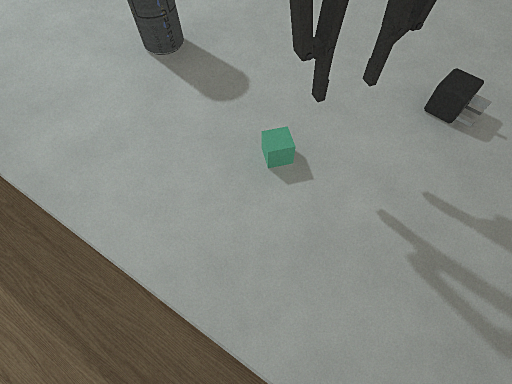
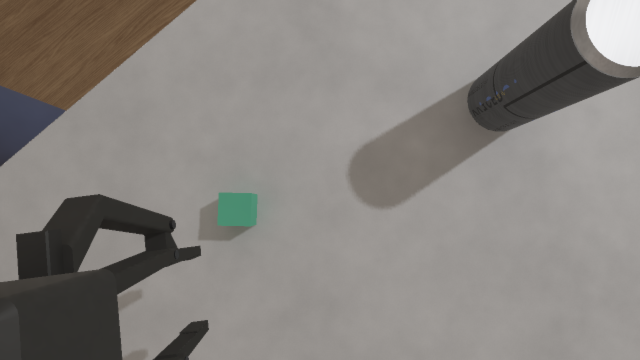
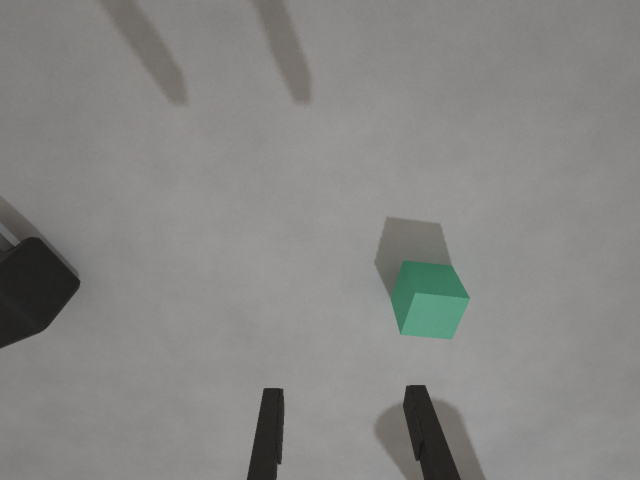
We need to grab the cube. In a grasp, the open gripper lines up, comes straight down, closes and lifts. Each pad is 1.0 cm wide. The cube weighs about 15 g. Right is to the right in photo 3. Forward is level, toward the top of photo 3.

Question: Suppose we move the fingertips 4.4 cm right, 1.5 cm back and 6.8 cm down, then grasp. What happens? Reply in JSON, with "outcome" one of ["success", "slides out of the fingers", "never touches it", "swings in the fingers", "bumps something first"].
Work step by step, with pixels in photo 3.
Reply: Open fingertips: (382, 296) and (460, 295)
Their height above the table: 1.2 cm
Way in: clear.
The fingers overlap it by 1.4 cm from their tips.
Width at the pads: 2.6 cm
Once gripped, the pads press on it about 5° from head-on.
Weight: about 15 g
Center of mass: (427, 299), 0.1 cm horizontally from the middle of where it's gripped
The pads can hold that.
Answer: {"outcome": "success"}

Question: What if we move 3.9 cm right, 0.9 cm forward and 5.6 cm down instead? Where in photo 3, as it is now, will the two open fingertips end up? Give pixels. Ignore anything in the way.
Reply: (378, 273) and (467, 271)

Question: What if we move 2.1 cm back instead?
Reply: (286, 436) and (397, 433)
